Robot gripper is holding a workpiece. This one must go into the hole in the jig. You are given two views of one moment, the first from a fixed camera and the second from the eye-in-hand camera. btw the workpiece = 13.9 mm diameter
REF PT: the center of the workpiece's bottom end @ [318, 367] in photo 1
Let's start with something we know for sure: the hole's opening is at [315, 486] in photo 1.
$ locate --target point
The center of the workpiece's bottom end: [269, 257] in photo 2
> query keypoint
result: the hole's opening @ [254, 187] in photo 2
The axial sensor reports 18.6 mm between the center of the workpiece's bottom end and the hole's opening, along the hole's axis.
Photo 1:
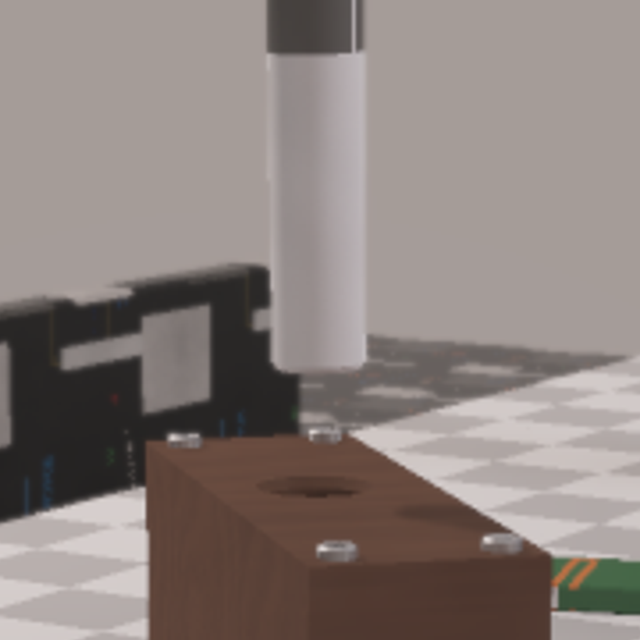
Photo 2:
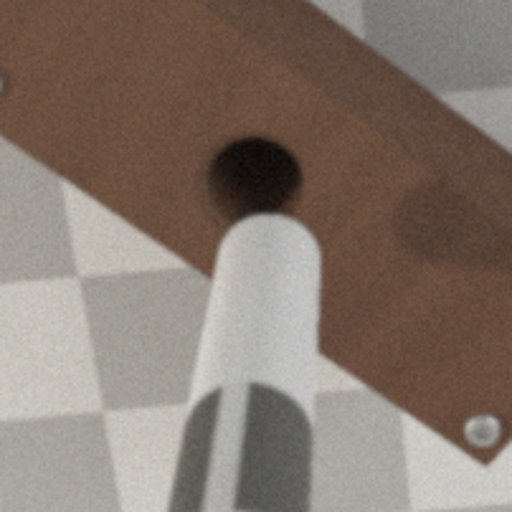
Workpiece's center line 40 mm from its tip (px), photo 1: [315, 89]
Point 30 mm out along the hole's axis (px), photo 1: [316, 285]
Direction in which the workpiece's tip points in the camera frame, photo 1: [0.02, 0.93, 0.36]
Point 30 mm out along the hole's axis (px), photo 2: [239, 267]
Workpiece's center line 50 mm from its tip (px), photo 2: [245, 463]
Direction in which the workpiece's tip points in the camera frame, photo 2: [-0.01, -0.37, 0.93]
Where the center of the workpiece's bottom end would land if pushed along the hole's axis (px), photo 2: [276, 208]
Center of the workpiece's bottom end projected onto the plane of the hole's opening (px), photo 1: [318, 491]

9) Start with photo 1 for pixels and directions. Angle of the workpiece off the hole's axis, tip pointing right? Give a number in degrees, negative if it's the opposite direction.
1

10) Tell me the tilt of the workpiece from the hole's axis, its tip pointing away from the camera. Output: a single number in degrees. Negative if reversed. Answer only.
1

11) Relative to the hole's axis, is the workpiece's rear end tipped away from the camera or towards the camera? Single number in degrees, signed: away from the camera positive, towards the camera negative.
-1

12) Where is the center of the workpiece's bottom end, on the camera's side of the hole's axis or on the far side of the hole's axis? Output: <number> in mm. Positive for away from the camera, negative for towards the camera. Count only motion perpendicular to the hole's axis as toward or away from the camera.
-5

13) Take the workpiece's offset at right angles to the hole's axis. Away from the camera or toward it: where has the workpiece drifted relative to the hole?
Toward it

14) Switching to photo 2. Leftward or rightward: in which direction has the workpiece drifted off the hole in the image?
Rightward

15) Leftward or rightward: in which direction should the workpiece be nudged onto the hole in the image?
Leftward
